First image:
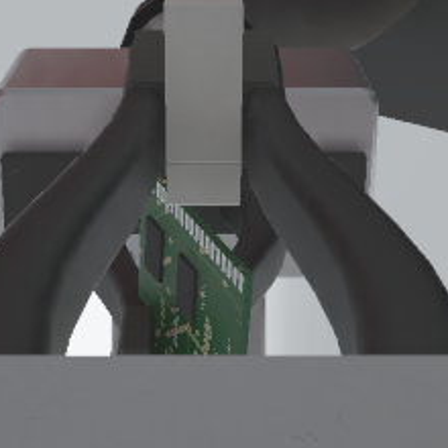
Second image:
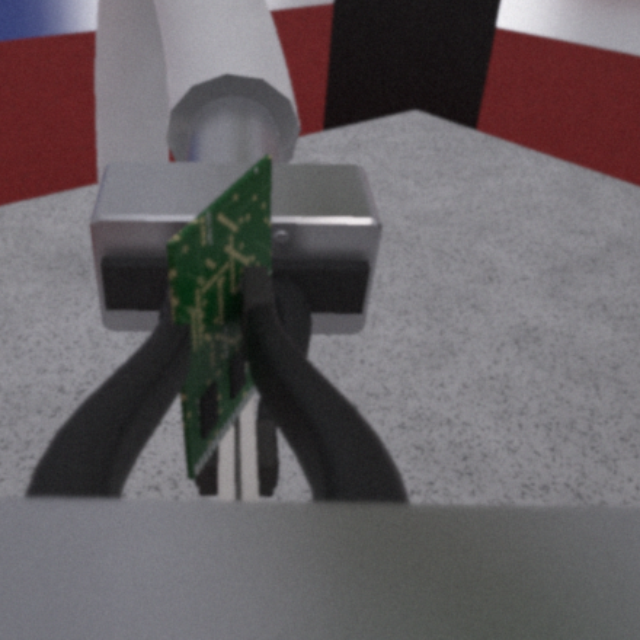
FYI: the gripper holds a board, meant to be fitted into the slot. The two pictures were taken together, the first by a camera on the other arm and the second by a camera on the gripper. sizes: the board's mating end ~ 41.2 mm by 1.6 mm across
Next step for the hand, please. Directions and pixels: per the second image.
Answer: Swing the board's tail end 2° right and 4° away from the camera, pivoting on its tip. Roll it 29° counterclockwise, as seen from its tail end. Shift the board 2 mm right and 10 mm away from the camera. Then slide it straight in.
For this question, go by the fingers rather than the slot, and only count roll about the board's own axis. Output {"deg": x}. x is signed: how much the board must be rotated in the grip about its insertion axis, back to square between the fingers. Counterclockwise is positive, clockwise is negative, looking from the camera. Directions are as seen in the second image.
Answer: {"deg": 29}
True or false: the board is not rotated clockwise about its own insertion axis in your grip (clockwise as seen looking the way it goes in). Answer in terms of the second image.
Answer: False
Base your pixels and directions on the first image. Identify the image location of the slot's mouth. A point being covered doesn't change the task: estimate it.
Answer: (203, 133)
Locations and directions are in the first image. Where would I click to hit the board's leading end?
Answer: (192, 212)
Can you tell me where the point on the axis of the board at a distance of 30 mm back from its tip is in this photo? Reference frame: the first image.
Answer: (186, 339)
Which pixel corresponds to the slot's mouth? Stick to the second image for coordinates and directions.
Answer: (237, 452)
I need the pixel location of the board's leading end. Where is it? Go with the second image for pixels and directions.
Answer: (232, 421)
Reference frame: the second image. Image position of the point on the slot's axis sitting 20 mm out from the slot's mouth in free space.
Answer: (239, 397)
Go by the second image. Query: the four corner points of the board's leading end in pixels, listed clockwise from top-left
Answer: (264, 370), (269, 372), (193, 480), (187, 478)
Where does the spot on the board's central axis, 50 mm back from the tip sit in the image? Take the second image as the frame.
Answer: (226, 259)
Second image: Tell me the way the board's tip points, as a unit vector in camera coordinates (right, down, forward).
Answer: [0.03, 0.84, 0.55]
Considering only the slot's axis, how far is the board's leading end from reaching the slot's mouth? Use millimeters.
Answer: 21 mm
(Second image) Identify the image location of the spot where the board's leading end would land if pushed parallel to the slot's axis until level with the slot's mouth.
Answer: (230, 479)
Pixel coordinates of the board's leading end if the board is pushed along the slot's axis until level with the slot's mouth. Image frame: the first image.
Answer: (192, 109)
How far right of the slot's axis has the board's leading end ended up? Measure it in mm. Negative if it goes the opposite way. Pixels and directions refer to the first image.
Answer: -2
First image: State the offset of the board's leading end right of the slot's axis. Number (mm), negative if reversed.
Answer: -2
